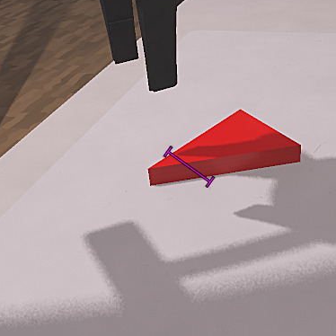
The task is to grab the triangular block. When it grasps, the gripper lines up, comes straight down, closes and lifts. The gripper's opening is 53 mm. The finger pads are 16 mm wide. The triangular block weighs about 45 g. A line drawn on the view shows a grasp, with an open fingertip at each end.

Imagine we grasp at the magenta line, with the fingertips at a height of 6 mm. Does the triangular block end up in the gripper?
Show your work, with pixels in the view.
Open fingertips: (167, 151) and (210, 181)
Way in: clear.
The fingers overlap it by 8 mm from their tips.
Width at the pads: 27 mm
Once gripped, the pads press on it about 20° from head-on.
Weight: about 45 g
Center of mass: (231, 147), 37 mm horizontally from the middle of where it's gripped
The pads can hold that.
Answer: Yes
